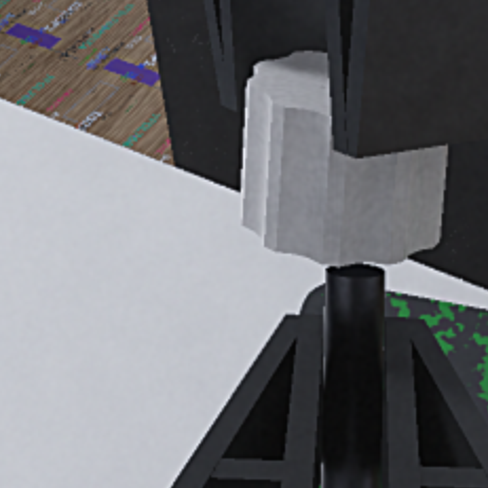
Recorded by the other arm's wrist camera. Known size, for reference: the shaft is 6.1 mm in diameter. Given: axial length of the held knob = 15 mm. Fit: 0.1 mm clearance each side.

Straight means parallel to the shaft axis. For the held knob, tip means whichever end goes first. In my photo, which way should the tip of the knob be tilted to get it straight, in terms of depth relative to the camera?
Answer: Toward the camera

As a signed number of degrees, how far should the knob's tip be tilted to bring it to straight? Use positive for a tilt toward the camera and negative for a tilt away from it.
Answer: +12.9°

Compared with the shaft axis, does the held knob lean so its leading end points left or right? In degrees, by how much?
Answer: Left, 2.7°

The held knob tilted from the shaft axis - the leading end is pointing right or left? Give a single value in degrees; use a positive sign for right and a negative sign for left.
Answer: -2.7
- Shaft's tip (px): (355, 270)
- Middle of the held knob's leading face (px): (341, 219)
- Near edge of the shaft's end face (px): (355, 278)
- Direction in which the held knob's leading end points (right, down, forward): [-0.06, 0.97, 0.22]
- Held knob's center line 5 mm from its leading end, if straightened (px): (342, 170)
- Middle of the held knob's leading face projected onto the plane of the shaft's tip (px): (340, 273)
